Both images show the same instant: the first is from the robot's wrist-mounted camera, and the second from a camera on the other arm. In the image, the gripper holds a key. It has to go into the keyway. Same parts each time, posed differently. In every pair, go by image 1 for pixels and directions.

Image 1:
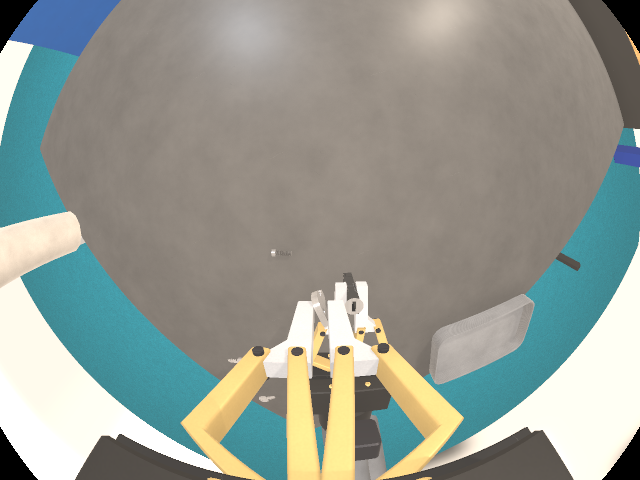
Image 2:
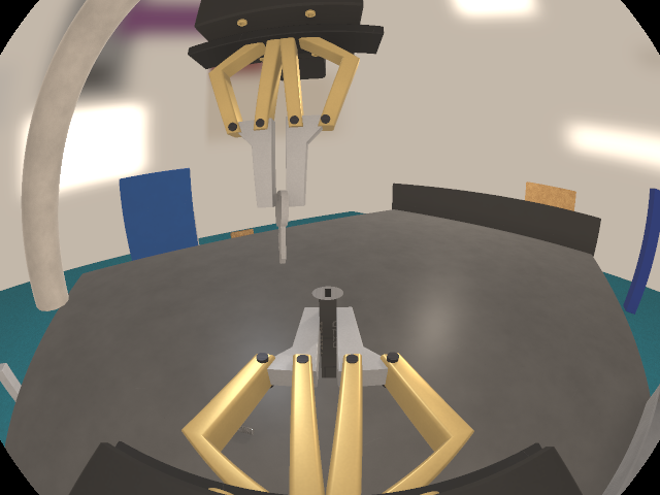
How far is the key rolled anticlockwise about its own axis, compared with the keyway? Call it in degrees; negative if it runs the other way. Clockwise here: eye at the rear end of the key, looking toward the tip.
22
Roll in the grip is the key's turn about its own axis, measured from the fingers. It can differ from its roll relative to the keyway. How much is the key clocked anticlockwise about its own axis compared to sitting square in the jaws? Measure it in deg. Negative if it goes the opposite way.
22
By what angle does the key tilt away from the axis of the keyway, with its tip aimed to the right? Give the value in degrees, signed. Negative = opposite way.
-2
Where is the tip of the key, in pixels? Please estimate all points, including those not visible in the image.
(320, 291)
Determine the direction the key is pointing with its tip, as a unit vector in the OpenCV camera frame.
[0.00, -0.11, 0.99]

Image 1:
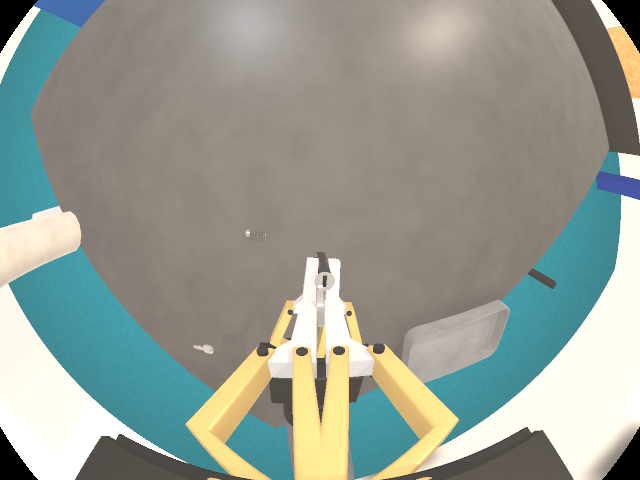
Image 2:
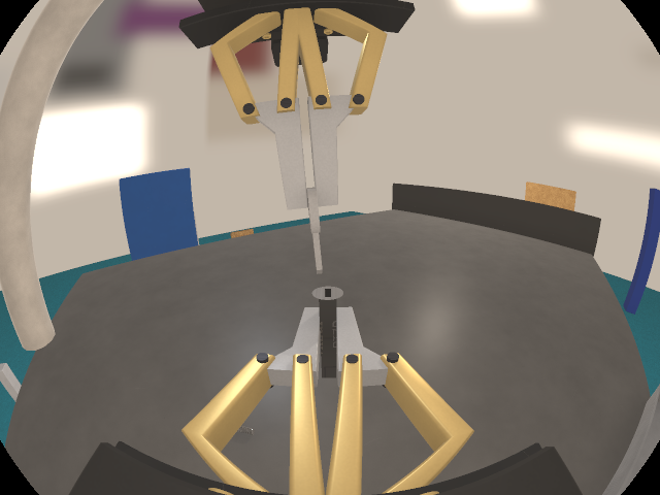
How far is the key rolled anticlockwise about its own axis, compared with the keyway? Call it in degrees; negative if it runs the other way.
7
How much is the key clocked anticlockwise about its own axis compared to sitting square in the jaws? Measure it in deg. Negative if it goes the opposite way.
1
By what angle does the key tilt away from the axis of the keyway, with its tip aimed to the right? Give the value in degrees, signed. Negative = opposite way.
4
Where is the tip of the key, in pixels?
(320, 285)
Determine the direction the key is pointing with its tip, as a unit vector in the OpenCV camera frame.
[0.00, -0.26, 0.96]

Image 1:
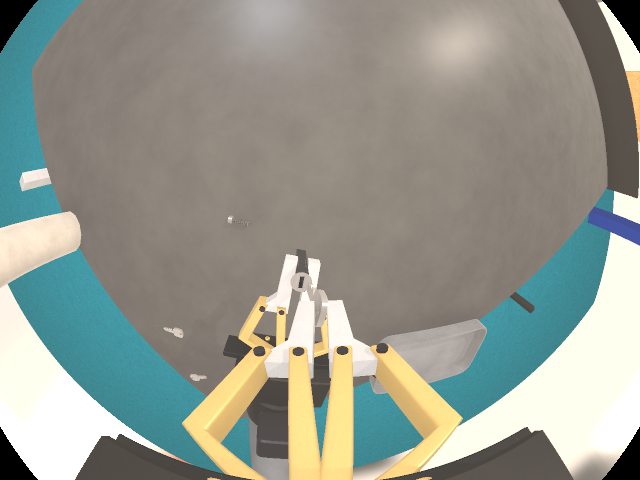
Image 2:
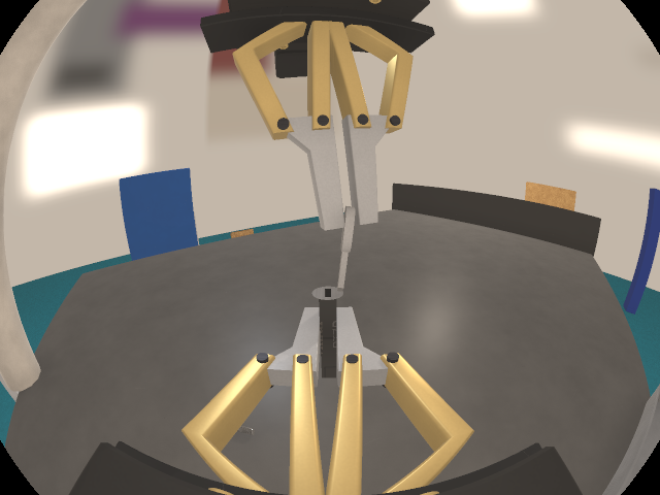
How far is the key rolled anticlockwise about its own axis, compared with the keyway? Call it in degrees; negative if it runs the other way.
-2
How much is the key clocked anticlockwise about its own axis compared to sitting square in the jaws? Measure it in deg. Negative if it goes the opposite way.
-16
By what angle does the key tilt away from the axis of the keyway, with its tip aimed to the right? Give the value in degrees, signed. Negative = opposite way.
-6
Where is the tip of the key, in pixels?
(309, 284)
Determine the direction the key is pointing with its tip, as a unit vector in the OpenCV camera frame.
[-0.21, -0.28, 0.93]
